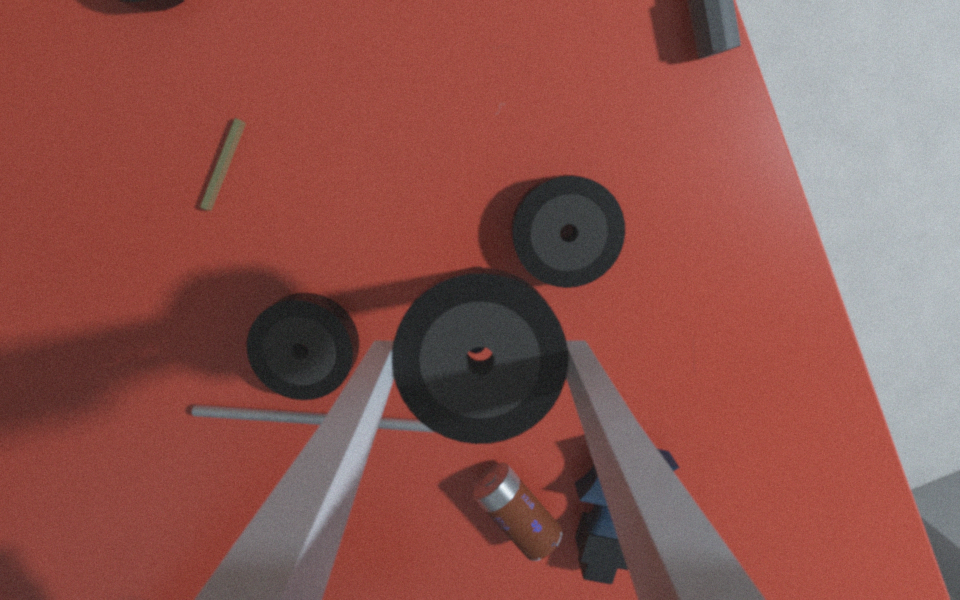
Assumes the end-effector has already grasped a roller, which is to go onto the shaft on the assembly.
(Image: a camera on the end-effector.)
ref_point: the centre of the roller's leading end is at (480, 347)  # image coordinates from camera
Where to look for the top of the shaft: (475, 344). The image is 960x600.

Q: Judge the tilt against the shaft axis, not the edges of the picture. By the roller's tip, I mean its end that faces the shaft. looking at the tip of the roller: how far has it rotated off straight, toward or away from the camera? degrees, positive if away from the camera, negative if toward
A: +5°
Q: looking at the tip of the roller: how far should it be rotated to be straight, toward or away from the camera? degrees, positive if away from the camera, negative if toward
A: -5°
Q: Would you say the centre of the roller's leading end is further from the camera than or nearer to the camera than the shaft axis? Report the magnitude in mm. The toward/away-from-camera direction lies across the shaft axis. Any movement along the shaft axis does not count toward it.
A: 0 mm
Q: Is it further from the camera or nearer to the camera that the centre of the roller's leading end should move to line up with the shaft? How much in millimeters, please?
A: 0 mm
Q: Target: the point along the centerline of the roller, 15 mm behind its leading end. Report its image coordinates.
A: (480, 359)
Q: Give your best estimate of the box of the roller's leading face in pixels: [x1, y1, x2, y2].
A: [399, 267, 560, 423]
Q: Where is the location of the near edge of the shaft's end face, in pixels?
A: (475, 334)
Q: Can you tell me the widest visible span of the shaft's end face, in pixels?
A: 21 px
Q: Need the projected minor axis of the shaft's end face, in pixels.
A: 19 px
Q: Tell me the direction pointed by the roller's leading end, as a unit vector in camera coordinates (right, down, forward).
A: [0.00, -0.17, 0.99]
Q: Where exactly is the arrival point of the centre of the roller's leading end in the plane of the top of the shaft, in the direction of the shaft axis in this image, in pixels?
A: (480, 345)
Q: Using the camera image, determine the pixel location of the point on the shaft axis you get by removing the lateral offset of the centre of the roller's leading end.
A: (475, 346)
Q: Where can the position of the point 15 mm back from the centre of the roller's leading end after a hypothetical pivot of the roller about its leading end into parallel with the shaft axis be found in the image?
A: (479, 363)
